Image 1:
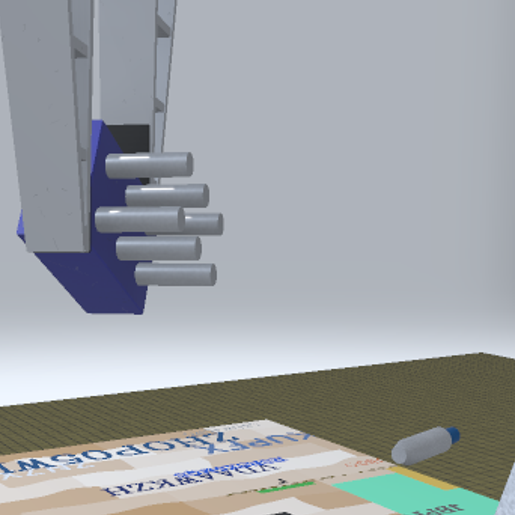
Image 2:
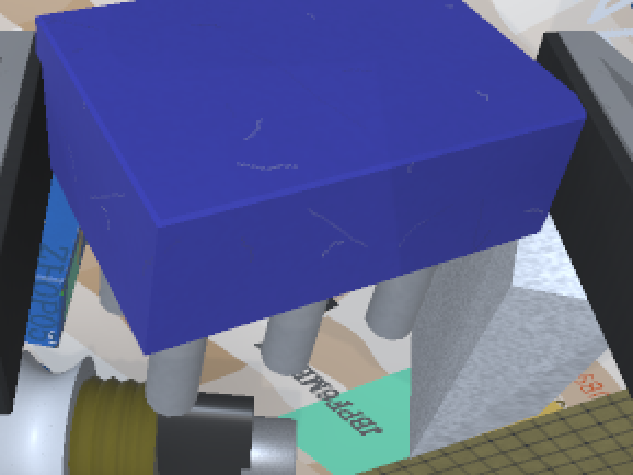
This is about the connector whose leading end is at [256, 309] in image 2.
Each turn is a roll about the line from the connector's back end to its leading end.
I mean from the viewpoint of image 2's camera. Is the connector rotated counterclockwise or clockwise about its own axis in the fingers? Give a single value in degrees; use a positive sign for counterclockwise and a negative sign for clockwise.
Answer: 25
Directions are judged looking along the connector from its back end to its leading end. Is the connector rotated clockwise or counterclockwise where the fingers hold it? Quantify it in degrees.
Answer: Counterclockwise, 25 degrees
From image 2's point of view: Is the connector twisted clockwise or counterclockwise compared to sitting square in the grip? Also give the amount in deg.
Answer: Counterclockwise, 25 degrees
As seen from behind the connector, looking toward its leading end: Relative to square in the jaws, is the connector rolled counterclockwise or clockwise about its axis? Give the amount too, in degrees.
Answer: Counterclockwise, 25 degrees
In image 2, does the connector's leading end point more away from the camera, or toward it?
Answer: Away
